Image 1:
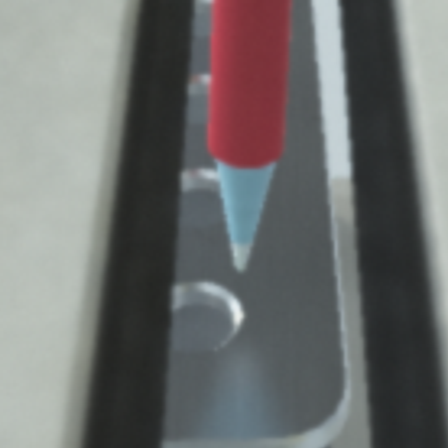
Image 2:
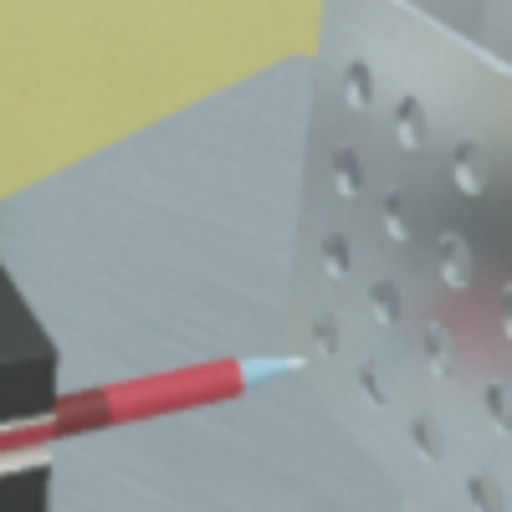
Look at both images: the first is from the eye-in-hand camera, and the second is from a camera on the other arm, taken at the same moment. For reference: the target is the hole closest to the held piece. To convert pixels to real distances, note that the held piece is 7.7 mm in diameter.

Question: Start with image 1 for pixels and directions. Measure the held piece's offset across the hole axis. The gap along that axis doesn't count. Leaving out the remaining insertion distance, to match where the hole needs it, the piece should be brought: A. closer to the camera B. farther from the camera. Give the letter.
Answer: A
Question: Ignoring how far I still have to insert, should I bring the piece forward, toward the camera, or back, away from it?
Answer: I should bring it forward.
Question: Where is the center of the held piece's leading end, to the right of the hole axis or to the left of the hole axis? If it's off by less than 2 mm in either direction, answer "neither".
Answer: right
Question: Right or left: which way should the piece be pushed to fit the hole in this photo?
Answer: It should be pushed to the left.
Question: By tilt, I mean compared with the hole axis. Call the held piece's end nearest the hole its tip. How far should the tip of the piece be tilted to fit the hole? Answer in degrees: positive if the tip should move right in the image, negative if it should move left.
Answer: +2°
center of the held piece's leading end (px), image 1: [240, 267]
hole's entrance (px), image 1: [195, 316]
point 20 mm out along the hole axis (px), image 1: [192, 151]
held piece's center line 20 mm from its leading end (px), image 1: [247, 101]
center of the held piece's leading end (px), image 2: [303, 361]
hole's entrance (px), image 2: [326, 333]
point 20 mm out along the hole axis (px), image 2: [235, 350]
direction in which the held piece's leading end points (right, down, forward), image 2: [0.92, -0.13, 0.37]
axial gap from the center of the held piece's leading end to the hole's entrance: 0.0050 m
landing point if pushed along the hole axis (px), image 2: [326, 357]
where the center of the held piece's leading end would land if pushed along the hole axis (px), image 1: [240, 308]
